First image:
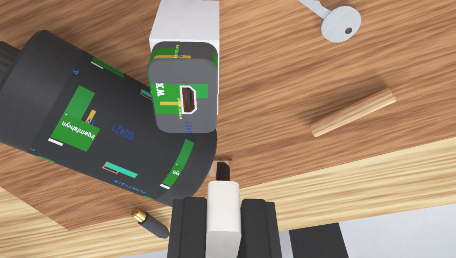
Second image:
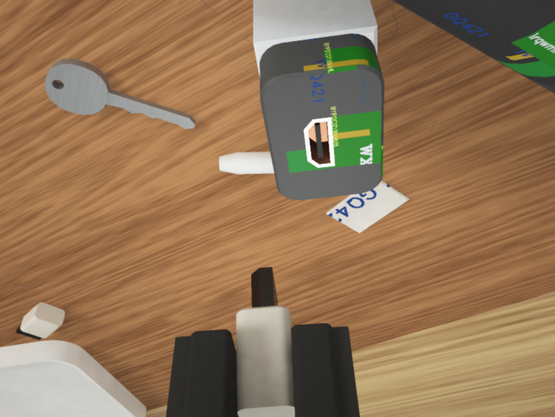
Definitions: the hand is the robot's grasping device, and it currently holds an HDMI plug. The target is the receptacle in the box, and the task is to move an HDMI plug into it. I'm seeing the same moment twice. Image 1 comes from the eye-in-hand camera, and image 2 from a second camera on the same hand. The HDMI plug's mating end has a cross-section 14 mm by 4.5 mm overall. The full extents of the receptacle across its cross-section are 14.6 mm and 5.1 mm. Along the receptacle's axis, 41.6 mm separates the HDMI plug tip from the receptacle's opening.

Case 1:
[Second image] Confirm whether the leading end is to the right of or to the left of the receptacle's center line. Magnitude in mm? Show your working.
Leading end at (264, 284), receptacle at (319, 144)
Gap along the axis ≈ 41.6 mm
Pushed straight in, it lands at (262, 149)
Its miss has a component of 57.5 px to the left
Scale that way ≈ 3.86 px/mm
Offset = 57.5 / 3.86 = 14.9 mm
Final answer: Left, 14.9 mm

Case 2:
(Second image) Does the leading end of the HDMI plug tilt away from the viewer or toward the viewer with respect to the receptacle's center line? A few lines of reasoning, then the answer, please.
Leading end at (264, 284)
20 mm back along its center line: (268, 378)
If it were straight, that would be at (265, 375)
The difference has a component of 3.9 px away from the viewer
At about 2.37 px/mm, that's 3.9 / 2.37 = 1.6 mm
Its tail end leans asin(1.6 / 20) = 5° that way, so its leading end points toward the viewer
Final answer: Toward

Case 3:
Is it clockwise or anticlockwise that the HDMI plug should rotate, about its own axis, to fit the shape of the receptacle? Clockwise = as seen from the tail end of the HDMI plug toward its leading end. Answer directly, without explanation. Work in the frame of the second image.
Anticlockwise
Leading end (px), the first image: (222, 175)
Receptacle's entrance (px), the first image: (188, 100)
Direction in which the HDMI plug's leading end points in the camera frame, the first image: [-0.01, -0.64, 0.77]
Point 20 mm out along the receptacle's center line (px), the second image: (326, 201)
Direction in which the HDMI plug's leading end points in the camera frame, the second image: [-0.05, -0.80, 0.60]
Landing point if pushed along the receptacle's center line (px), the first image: (221, 101)

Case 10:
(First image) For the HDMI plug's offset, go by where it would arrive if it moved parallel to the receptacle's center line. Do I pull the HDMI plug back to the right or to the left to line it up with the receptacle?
left

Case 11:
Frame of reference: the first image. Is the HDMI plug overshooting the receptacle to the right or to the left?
right
